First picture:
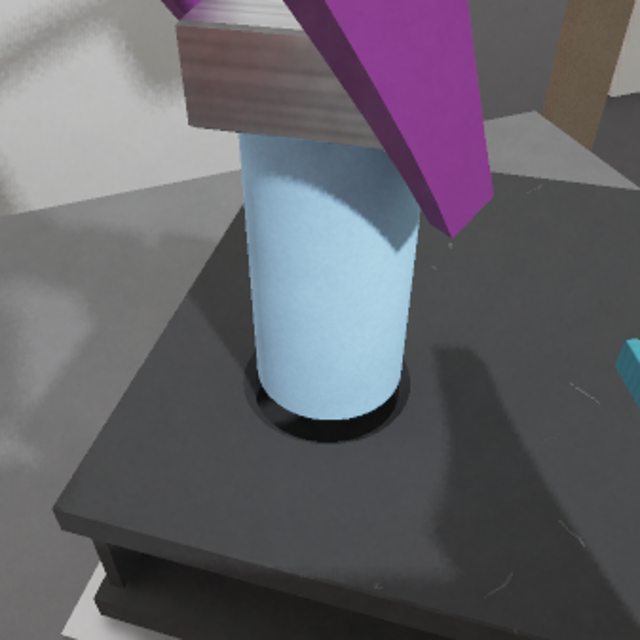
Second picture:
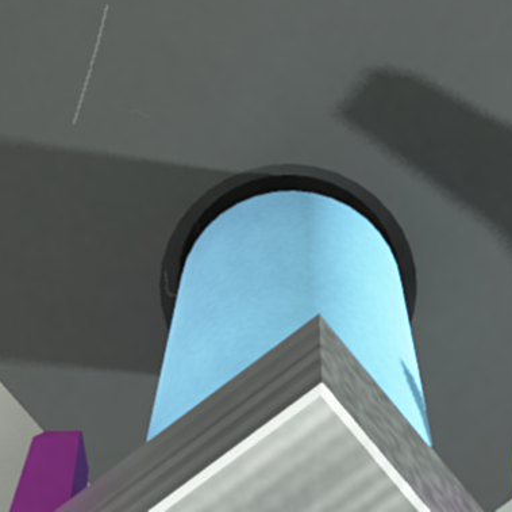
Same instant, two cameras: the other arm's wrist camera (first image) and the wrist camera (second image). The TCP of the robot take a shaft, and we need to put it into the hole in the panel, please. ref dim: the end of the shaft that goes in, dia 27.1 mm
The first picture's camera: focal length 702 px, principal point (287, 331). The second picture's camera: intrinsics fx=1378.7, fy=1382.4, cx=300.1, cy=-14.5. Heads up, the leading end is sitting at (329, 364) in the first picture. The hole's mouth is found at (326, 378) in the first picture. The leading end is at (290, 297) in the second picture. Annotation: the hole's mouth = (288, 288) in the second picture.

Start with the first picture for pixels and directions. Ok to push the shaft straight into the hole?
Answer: Yes. It's lined up and straight, so push it straight in.
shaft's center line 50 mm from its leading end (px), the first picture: (333, 117)
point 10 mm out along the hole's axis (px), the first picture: (327, 340)
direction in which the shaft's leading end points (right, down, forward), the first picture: [0.03, 0.73, 0.69]
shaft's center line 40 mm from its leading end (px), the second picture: (289, 465)
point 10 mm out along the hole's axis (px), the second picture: (287, 320)
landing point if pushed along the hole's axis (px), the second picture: (290, 285)
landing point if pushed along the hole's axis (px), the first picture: (328, 378)
